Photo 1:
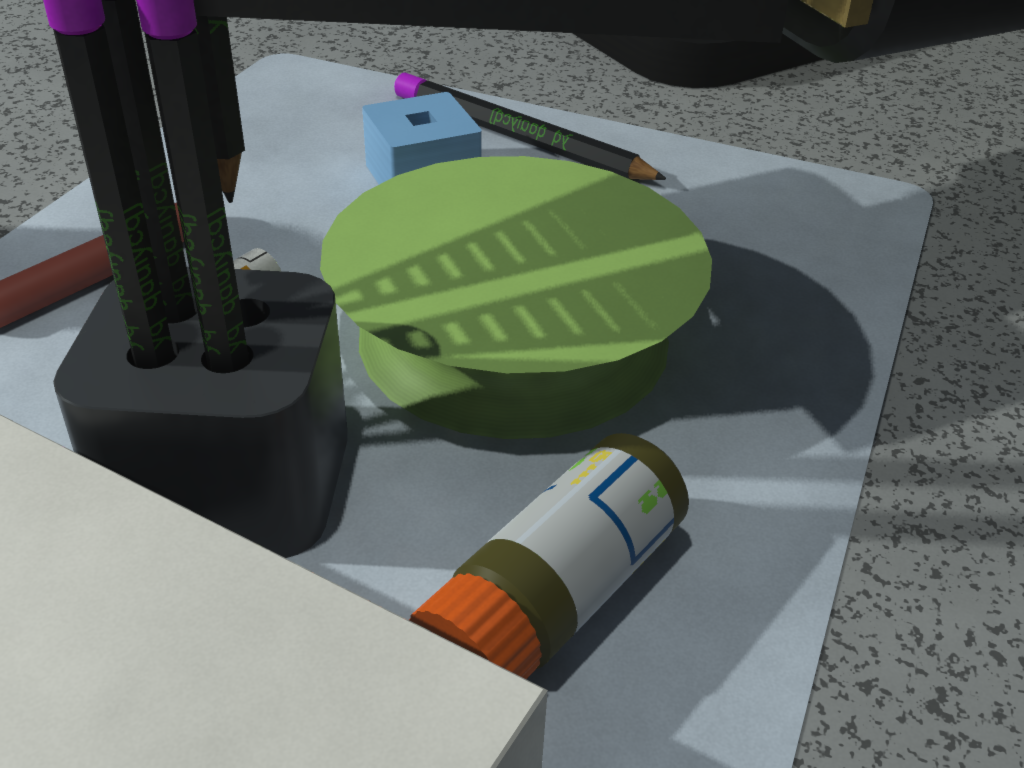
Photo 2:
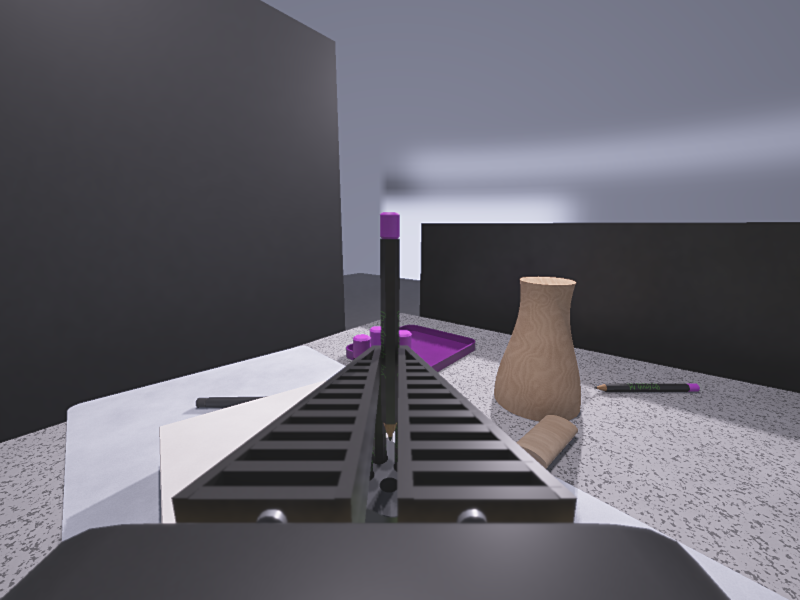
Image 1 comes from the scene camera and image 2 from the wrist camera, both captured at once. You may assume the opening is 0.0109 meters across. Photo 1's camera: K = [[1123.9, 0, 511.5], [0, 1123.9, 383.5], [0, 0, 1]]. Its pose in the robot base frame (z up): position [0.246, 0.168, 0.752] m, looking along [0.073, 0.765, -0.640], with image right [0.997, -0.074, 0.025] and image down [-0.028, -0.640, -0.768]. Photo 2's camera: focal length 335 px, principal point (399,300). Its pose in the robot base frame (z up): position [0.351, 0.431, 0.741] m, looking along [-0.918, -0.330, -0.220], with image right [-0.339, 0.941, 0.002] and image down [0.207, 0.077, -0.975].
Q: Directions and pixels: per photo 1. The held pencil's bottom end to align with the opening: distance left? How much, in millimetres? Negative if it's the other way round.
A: 1
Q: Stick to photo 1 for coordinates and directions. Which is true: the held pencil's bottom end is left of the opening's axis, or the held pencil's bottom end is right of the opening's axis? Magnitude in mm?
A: Right, 1 mm
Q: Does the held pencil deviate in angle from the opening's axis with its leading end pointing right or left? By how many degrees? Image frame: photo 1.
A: Left, 0.1°
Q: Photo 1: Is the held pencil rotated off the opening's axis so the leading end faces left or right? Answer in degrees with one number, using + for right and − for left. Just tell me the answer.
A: -0.1
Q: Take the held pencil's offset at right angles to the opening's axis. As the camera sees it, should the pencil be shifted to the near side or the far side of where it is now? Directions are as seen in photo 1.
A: the near side
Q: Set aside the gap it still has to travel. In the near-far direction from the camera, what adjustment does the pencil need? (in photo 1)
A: Move it nearer the camera.
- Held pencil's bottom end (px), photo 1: (230,201)
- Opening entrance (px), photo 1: (245,312)
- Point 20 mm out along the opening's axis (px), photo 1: (233,236)
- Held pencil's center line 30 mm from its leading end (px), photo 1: (209,63)
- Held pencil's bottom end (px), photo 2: (390,440)
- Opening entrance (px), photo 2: (389,484)
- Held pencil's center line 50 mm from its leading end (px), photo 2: (390,351)
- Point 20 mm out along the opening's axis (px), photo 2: (389,452)
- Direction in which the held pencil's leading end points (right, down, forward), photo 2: [0.00, 0.97, 0.22]
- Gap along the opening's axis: 28 mm
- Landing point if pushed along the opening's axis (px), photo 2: (390,485)
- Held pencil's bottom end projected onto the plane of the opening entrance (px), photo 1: (247,310)
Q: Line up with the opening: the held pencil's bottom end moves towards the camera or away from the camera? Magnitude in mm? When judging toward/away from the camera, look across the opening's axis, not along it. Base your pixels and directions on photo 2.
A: Away, 1 mm
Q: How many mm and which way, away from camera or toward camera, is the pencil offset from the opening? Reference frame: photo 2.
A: 1 mm toward the camera.
